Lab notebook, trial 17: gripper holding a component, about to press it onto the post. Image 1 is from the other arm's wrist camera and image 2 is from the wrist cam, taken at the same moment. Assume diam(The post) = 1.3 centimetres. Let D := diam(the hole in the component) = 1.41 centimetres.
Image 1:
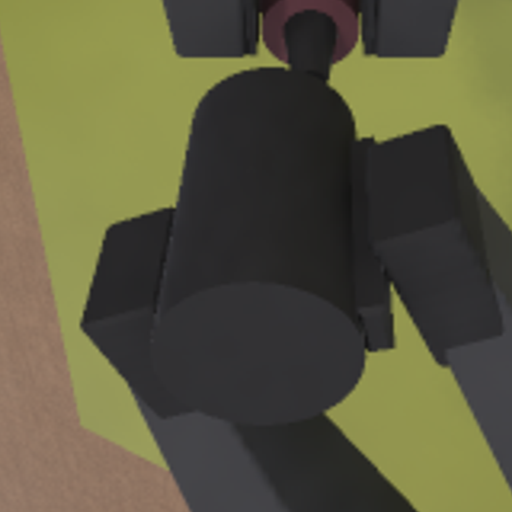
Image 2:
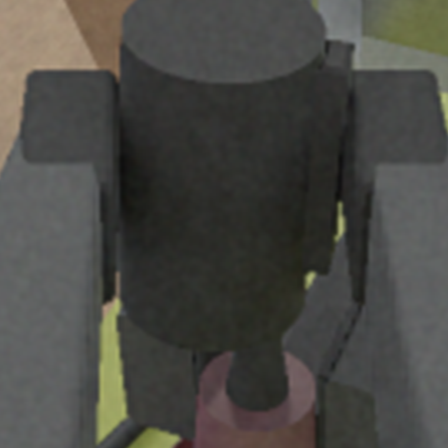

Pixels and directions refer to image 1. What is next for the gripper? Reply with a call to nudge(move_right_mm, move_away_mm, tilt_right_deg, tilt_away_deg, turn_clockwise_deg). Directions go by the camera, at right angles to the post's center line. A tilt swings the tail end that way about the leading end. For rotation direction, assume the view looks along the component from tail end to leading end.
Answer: nudge(3.9, -2.9, 1, 5, 0)
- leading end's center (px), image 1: (273, 132)
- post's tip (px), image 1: (310, 83)
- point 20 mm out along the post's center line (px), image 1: (310, 225)
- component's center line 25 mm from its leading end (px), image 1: (260, 316)
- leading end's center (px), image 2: (211, 293)
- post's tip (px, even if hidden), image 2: (259, 322)
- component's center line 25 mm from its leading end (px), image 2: (221, 70)
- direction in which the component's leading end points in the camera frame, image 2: [-0.03, 0.83, 0.56]
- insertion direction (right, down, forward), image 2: [0.00, 0.77, 0.64]
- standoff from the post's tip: 4.8 mm
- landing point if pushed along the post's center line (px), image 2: (211, 329)
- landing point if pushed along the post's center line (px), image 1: (275, 102)

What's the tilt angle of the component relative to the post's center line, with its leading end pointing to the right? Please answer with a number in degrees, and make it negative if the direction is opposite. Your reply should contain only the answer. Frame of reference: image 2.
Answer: -1
